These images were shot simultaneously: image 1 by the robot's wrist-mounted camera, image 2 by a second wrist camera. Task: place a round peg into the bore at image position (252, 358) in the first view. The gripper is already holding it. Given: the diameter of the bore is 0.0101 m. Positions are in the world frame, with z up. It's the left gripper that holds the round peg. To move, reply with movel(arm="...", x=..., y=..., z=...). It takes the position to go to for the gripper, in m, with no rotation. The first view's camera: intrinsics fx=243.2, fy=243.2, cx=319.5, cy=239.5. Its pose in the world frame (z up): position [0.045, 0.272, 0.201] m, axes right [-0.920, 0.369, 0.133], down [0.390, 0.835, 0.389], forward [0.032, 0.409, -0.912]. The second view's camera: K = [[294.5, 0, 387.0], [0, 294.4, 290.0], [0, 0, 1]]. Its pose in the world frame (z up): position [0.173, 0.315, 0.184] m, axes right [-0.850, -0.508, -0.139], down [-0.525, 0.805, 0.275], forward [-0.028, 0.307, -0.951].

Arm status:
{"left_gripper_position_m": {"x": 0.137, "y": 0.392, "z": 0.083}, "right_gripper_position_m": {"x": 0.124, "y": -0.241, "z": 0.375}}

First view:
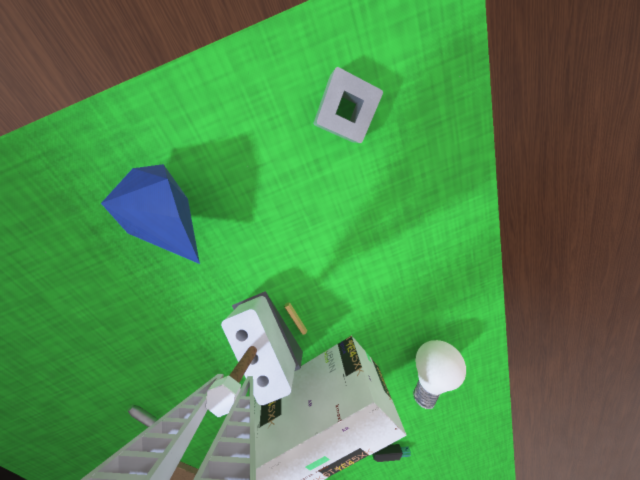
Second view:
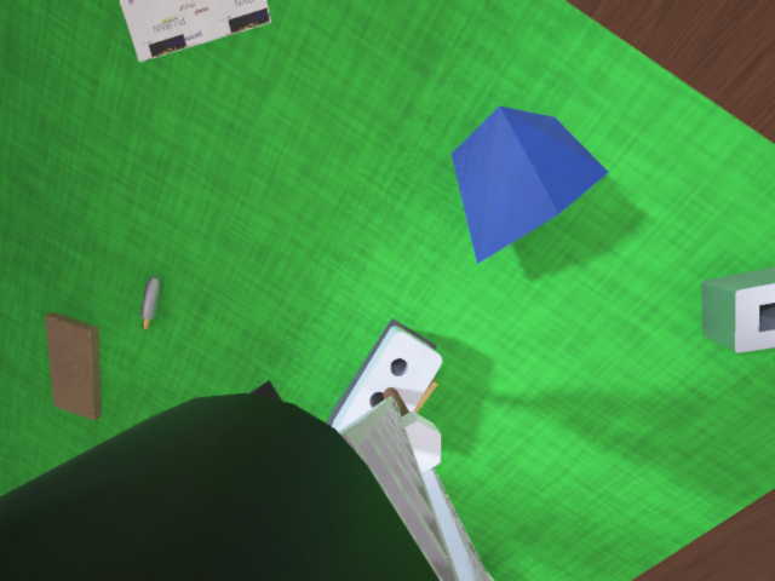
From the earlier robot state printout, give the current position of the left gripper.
{"x": 0.137, "y": 0.392, "z": 0.083}
